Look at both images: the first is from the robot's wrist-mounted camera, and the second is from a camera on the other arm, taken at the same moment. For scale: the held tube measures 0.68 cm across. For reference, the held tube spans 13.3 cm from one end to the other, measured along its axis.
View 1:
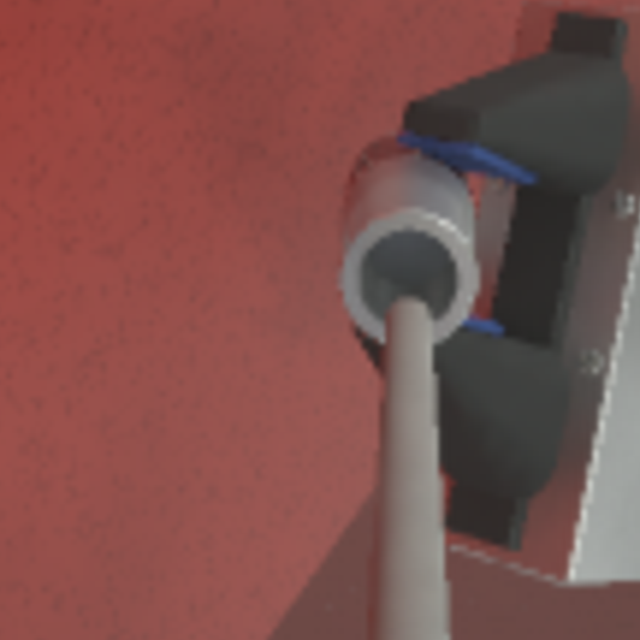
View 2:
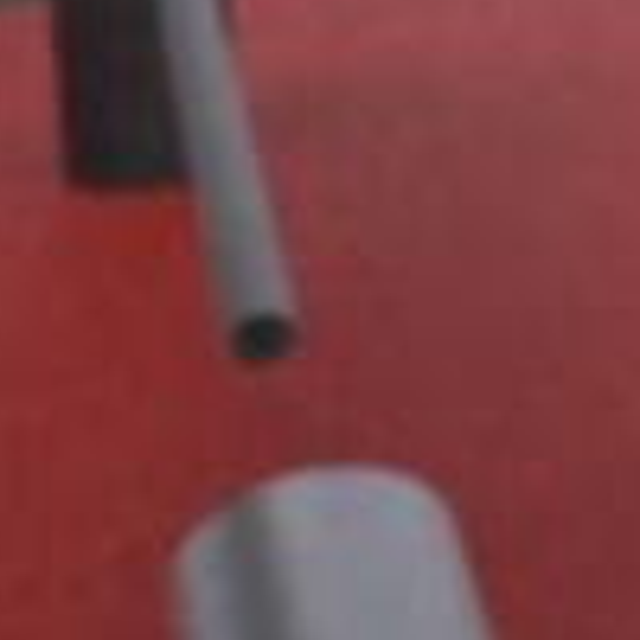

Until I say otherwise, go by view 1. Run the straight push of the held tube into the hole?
Yes. It's lined up and straight, so push it straight in.
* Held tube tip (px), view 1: (408, 321)
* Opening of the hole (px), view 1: (408, 279)
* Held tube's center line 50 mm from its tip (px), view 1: (408, 438)
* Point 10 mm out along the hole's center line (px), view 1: (408, 294)
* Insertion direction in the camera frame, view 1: [0.00, -0.01, 1.00]
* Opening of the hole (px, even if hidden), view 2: (313, 569)
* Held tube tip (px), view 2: (262, 339)
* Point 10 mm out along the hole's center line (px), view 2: (291, 471)
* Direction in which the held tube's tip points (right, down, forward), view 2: [0.25, 0.53, -0.81]
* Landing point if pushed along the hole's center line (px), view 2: (313, 569)
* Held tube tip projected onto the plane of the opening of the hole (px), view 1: (408, 279)

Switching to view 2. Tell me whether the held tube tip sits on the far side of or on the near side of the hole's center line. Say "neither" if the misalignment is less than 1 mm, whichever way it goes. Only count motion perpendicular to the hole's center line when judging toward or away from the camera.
neither
